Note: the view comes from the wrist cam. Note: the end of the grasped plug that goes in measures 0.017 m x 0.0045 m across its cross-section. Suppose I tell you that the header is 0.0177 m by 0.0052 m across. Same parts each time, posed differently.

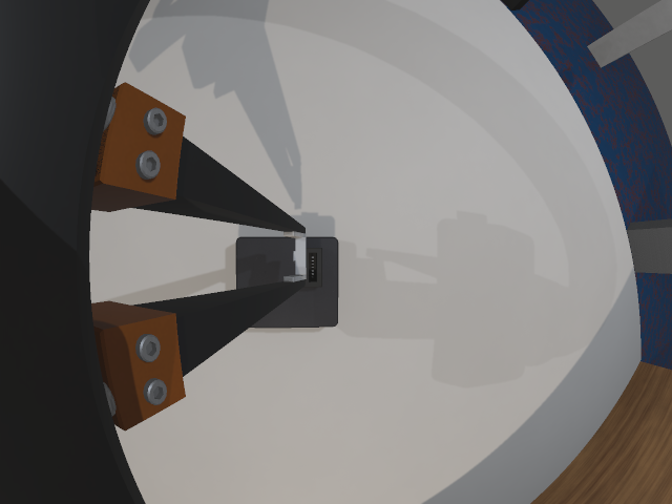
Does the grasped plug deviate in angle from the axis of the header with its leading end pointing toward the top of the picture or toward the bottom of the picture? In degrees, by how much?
Down, 9 degrees

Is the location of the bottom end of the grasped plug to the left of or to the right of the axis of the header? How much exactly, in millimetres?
Left, 7 mm

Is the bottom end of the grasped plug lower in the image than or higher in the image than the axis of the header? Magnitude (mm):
Higher, 4 mm

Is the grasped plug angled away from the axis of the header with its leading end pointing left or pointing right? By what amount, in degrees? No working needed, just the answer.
Right, 4 degrees

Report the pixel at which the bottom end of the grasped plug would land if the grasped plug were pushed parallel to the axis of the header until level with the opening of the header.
(300,260)

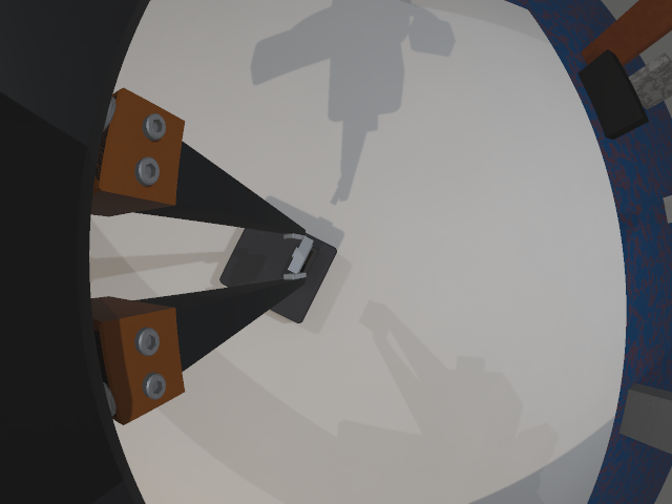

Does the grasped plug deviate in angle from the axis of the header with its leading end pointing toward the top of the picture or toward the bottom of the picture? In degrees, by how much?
0 degrees

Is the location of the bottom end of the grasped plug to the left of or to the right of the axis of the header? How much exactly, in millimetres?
0 mm

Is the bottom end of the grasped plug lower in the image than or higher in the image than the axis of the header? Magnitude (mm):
0 mm

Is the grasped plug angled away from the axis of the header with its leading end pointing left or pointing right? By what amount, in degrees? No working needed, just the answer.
0 degrees

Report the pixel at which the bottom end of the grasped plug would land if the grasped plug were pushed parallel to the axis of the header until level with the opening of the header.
(303,261)

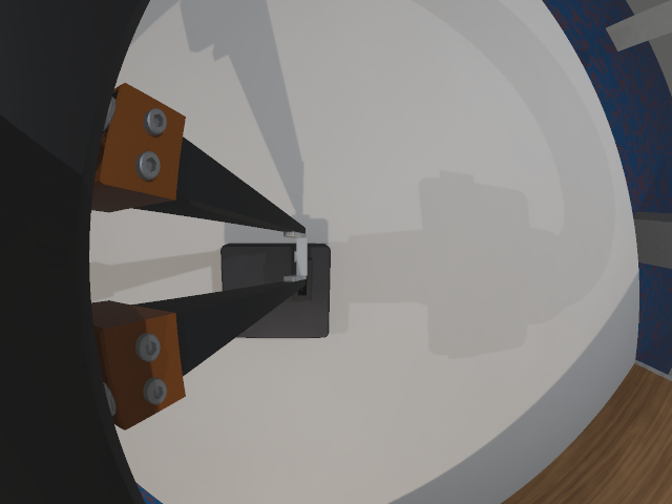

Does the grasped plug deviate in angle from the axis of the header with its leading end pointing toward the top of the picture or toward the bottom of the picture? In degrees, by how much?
Down, 8 degrees

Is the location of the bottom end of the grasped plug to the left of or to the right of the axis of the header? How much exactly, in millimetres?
Left, 1 mm

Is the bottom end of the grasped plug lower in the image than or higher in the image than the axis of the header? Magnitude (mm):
Higher, 14 mm

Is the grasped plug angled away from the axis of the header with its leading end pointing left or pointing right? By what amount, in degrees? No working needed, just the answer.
0 degrees

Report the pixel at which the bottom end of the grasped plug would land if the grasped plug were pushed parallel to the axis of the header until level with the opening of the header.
(300,256)

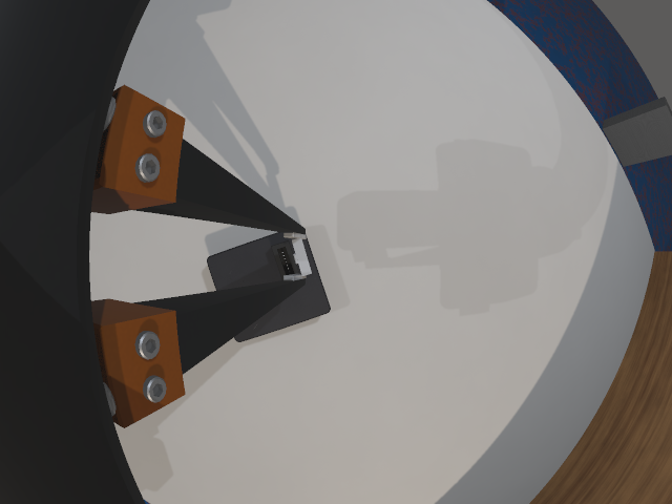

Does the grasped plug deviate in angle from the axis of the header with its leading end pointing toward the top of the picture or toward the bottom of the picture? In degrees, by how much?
0 degrees

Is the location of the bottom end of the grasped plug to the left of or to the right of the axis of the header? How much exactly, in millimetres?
Right, 8 mm

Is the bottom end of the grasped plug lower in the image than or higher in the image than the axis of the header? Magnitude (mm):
Higher, 3 mm

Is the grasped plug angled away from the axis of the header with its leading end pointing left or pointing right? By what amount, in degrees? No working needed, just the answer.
0 degrees

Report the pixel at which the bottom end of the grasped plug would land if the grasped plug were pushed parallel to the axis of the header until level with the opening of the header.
(300,256)

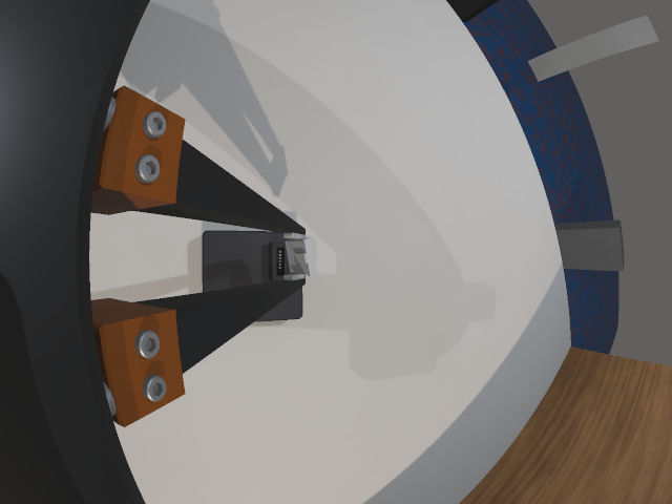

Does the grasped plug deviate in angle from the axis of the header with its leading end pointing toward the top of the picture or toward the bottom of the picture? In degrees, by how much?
Up, 1 degree

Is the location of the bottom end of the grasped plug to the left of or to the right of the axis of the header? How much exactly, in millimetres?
0 mm

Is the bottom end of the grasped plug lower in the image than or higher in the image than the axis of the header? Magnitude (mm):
Higher, 4 mm

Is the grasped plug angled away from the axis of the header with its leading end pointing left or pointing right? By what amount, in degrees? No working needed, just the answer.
Left, 21 degrees

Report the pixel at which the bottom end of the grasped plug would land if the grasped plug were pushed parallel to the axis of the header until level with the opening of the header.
(281,255)

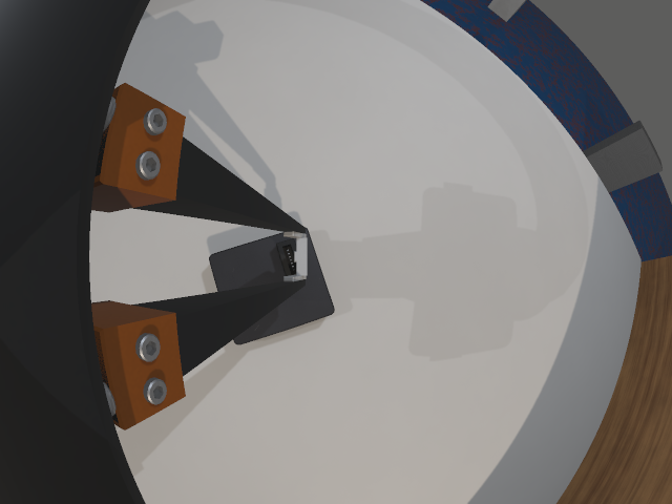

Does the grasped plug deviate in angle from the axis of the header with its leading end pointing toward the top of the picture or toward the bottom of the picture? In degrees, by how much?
Up, 9 degrees

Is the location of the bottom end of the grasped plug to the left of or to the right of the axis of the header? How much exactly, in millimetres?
Right, 5 mm

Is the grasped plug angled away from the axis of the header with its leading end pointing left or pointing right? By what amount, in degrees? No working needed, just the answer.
Right, 3 degrees

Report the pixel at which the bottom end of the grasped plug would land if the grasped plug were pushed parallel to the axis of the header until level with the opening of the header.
(299,259)

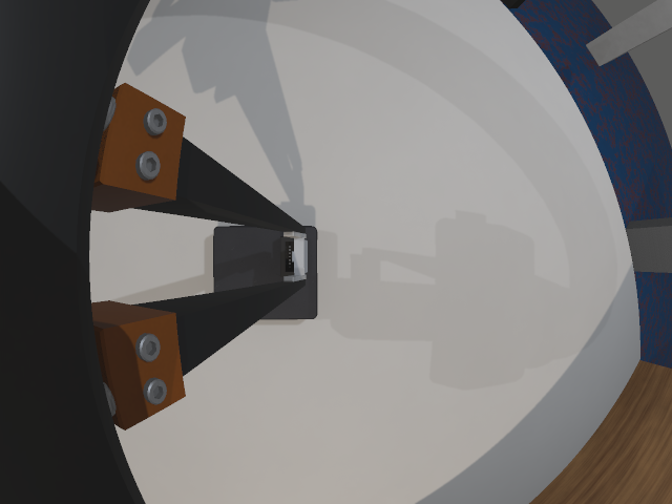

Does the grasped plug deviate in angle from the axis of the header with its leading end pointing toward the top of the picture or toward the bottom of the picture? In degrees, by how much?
0 degrees

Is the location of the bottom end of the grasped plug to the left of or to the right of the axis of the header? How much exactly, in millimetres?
Right, 8 mm

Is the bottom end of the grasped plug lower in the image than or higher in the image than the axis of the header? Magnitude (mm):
0 mm

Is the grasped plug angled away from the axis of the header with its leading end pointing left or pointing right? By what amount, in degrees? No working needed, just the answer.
Right, 10 degrees

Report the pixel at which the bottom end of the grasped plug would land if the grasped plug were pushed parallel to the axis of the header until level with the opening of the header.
(302,256)

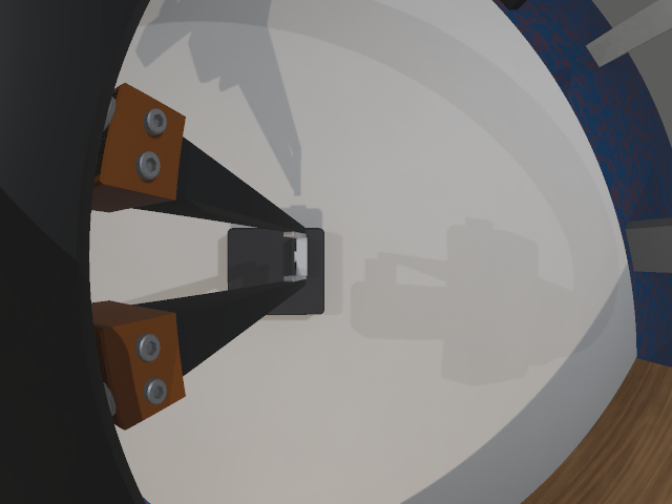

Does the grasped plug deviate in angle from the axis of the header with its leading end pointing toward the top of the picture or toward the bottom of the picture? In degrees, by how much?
0 degrees

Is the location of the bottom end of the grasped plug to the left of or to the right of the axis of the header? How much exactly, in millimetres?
0 mm

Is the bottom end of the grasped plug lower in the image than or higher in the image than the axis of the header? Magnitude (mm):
0 mm

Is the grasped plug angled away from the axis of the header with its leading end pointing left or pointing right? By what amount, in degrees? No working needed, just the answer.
0 degrees

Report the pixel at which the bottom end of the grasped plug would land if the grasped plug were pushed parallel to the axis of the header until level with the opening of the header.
(299,256)
